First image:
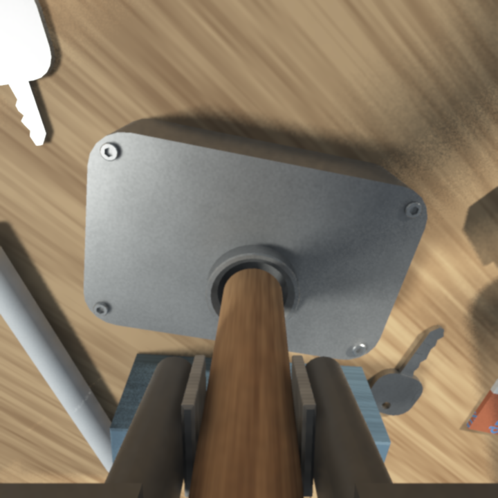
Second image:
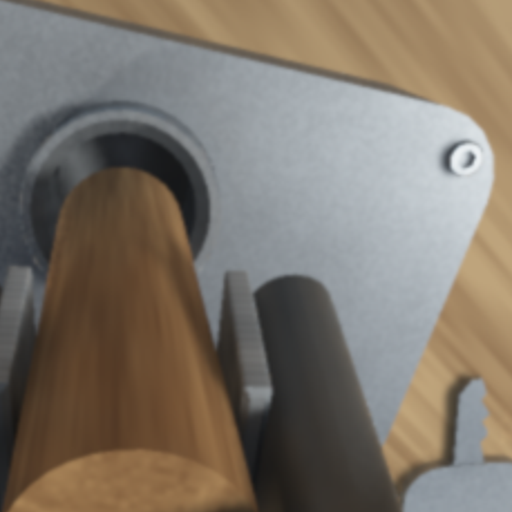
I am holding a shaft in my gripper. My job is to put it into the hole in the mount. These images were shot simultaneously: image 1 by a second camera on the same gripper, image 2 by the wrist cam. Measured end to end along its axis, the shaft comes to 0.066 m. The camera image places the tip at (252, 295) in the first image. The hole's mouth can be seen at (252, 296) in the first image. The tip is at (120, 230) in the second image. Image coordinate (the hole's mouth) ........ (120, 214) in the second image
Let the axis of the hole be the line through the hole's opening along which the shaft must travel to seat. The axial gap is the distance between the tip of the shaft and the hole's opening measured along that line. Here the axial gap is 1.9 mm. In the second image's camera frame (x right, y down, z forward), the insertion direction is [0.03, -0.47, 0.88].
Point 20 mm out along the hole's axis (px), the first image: (254, 340)
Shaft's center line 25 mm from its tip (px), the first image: (250, 351)
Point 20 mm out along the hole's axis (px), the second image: (115, 259)
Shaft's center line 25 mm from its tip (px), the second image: (122, 303)
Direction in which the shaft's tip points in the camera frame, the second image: [-0.01, -0.50, 0.86]
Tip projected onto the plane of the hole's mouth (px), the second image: (120, 226)
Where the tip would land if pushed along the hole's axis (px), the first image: (252, 291)

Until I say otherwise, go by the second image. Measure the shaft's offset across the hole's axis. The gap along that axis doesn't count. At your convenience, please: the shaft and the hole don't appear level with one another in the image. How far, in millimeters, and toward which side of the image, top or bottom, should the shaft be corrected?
Toward the top, 1.6 mm

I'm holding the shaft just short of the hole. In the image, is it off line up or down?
down

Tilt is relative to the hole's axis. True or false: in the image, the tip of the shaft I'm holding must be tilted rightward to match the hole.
True

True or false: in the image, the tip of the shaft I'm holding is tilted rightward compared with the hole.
False

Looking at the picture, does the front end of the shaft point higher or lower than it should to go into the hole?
higher

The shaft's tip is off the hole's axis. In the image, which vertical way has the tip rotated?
Up
